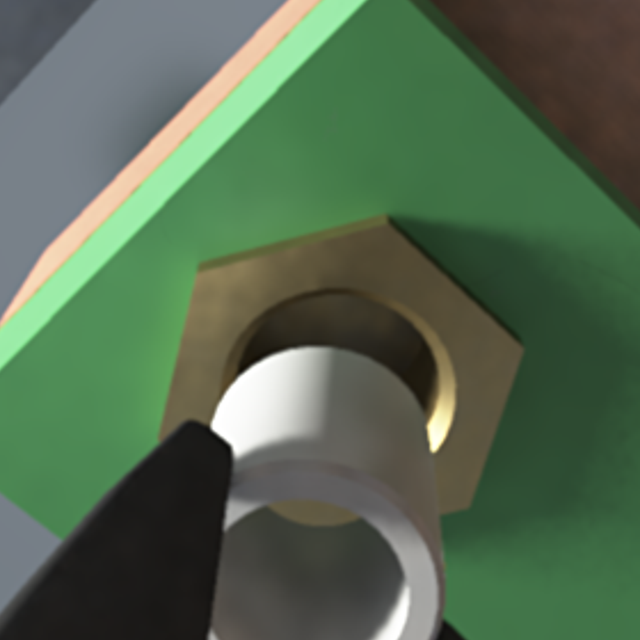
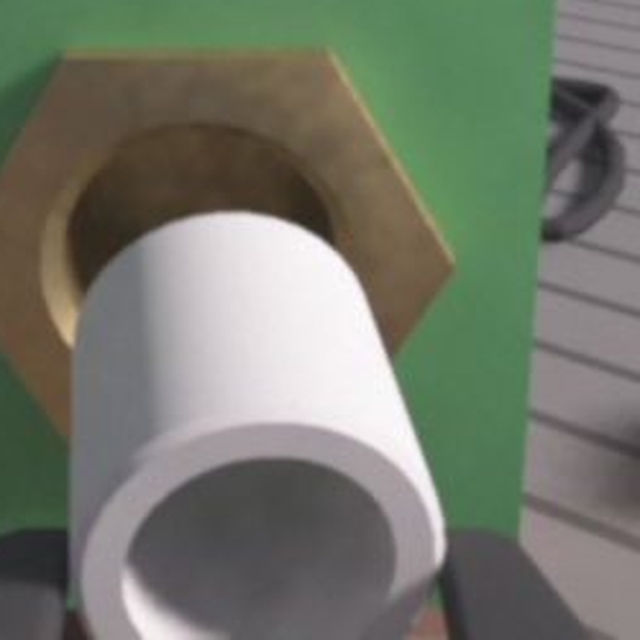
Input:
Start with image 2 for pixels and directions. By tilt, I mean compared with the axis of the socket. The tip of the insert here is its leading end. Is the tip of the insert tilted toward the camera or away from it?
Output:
toward

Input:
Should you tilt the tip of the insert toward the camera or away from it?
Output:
away

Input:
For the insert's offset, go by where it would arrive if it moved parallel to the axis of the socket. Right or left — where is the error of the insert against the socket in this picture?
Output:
Right

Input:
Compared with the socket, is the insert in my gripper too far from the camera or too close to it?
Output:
It's too close to the camera.

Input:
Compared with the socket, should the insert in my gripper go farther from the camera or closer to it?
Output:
It should go farther from the camera.

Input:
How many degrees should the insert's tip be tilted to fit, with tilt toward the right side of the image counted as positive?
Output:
7°

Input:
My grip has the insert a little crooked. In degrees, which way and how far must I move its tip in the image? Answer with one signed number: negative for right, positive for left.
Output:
-7°
